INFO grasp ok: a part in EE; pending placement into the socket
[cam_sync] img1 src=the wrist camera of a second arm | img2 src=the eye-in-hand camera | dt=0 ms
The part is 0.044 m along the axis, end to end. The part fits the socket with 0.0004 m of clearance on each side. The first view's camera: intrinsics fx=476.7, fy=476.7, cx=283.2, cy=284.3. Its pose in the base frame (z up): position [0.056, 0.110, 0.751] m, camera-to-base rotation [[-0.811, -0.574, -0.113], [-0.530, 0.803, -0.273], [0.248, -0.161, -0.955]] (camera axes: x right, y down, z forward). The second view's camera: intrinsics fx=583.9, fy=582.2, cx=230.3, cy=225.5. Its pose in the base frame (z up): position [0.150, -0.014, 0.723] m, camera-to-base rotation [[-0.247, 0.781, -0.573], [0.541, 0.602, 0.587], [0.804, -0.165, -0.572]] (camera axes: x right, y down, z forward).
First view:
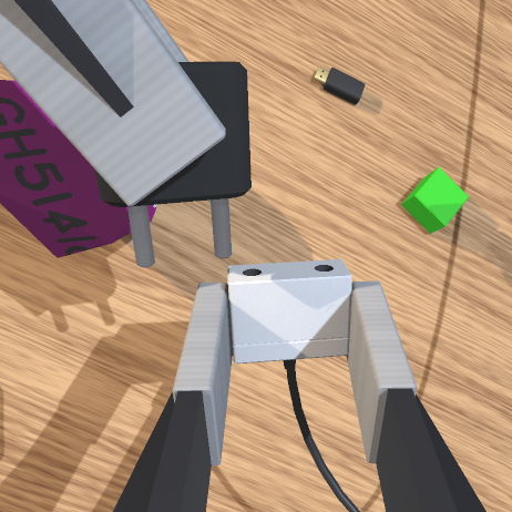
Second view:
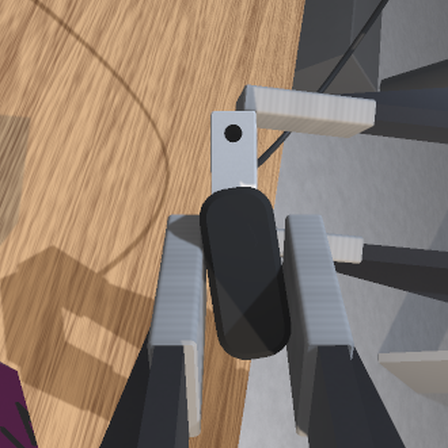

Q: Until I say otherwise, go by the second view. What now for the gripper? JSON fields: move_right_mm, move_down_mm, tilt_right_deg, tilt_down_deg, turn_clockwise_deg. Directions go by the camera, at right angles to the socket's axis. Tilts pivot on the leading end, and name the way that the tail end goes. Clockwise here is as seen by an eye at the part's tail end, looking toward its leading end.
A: {"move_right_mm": -2.3, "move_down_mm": -26.0, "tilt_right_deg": -4, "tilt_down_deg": 0, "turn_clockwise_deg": 9}

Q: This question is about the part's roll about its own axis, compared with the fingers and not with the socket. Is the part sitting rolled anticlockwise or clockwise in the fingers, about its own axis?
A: Anticlockwise
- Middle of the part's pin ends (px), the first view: (185, 260)
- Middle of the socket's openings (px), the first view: (288, 270)
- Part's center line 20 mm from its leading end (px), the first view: (176, 180)
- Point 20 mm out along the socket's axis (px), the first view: (287, 194)
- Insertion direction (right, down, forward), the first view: [0.02, 0.92, 0.40]
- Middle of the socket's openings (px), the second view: (233, 167)
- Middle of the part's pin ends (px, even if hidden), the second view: (240, 261)
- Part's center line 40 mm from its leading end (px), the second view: (244, 271)
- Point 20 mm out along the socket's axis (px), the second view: (228, 158)
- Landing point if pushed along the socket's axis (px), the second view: (241, 260)
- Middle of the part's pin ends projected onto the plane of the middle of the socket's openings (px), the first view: (187, 279)

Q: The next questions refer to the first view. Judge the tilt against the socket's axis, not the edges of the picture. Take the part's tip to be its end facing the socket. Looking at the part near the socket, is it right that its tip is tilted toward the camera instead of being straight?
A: No

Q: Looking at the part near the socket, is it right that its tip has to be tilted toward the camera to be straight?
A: Yes
